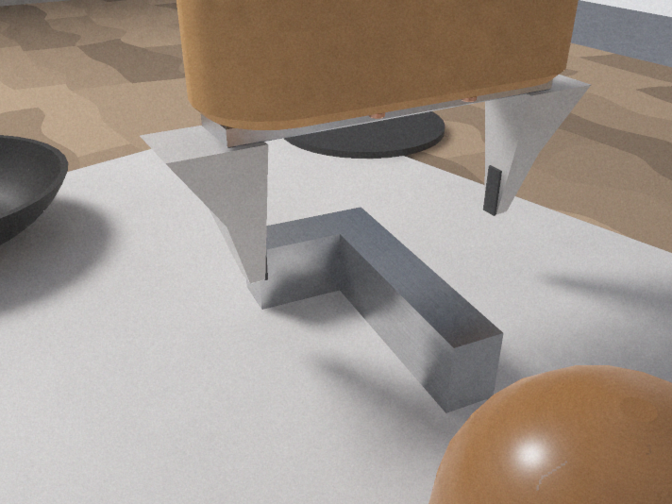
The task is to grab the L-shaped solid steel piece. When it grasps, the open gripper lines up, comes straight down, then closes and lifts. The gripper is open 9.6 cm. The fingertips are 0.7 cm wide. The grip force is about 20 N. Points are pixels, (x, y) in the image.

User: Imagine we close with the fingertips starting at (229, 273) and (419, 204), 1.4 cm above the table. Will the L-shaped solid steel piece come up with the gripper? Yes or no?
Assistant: No
